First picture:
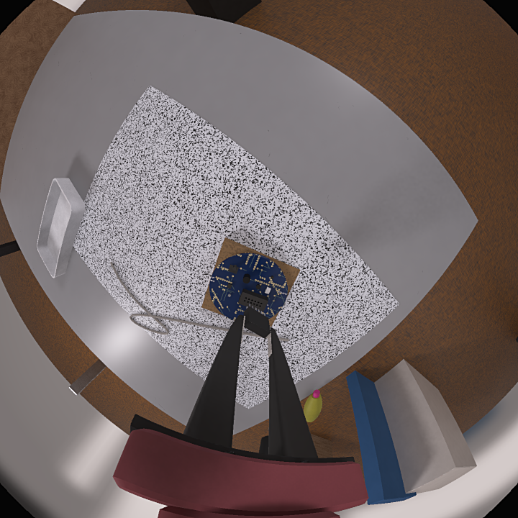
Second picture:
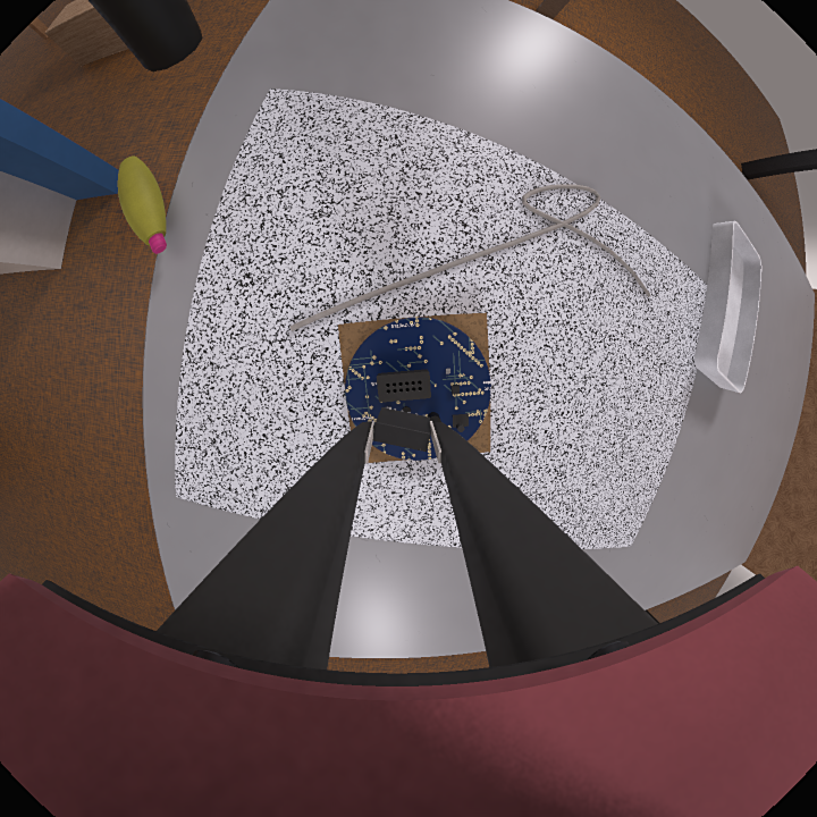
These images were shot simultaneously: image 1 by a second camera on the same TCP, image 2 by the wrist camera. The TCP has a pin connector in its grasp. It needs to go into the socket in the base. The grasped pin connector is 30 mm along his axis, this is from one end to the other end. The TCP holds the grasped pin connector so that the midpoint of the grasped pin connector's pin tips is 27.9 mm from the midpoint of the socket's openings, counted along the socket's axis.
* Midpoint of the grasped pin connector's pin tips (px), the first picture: (255, 310)
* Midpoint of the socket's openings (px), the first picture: (253, 302)
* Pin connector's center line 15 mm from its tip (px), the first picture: (256, 319)
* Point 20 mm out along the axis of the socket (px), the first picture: (252, 312)
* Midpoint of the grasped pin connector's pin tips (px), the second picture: (404, 415)
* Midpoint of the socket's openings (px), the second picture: (404, 386)
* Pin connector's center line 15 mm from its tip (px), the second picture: (403, 425)
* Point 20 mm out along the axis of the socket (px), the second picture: (404, 394)
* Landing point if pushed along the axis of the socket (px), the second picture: (404, 401)
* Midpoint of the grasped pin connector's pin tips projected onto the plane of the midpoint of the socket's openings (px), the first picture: (256, 296)
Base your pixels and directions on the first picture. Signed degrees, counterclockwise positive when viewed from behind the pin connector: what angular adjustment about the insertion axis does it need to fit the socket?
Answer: +17
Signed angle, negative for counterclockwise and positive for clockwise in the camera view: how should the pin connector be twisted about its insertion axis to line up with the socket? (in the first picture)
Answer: -17°
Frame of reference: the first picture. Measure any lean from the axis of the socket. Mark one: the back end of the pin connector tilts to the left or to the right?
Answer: right
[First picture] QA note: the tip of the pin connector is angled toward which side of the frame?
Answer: Left
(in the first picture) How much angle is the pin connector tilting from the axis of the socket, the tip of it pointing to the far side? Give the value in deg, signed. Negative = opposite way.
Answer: -1
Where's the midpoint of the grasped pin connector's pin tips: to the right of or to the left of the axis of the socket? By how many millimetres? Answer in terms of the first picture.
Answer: 3.2 mm right
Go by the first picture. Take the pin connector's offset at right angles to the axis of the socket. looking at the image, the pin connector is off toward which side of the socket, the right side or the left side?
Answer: the right side
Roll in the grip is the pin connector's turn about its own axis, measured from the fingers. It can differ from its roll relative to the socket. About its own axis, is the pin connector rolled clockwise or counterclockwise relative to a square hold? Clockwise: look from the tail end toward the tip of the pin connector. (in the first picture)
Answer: Clockwise
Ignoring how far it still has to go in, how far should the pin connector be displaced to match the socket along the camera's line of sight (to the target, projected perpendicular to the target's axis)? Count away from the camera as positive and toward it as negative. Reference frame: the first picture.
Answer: +7.7 mm
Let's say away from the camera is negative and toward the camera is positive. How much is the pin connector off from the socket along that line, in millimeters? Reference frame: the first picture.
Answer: +7.7 mm
